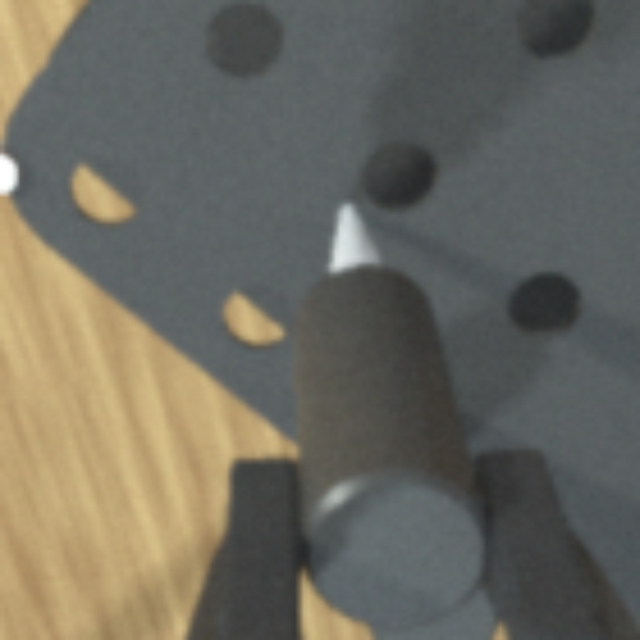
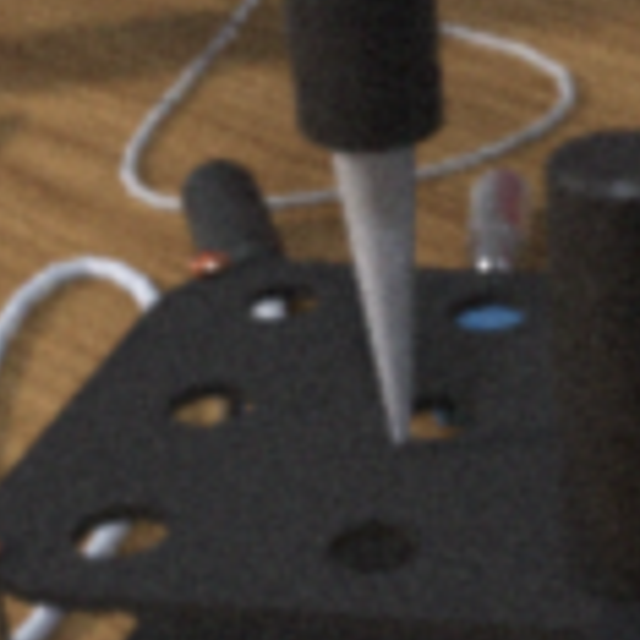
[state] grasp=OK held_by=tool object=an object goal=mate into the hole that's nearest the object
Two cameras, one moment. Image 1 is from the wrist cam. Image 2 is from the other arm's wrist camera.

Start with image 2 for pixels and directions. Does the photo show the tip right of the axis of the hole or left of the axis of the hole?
left
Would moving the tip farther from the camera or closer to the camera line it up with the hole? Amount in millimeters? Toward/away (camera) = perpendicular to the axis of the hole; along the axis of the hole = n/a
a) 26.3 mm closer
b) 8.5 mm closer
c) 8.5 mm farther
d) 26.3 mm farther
c
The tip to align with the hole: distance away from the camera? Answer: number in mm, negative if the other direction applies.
8.5
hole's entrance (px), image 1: x=400, y=177
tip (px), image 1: x=348, y=211
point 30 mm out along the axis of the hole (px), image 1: x=416, y=241
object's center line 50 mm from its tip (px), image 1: x=365, y=336
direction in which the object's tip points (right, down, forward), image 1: [0.07, -0.41, 0.91]
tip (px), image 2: x=402, y=437
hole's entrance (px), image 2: x=438, y=415
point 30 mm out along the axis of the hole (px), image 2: x=422, y=228
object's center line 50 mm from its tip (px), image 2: x=370, y=103
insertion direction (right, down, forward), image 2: [0.01, 0.86, 0.50]
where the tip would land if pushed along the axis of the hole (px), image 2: x=403, y=448
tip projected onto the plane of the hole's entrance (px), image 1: x=348, y=208
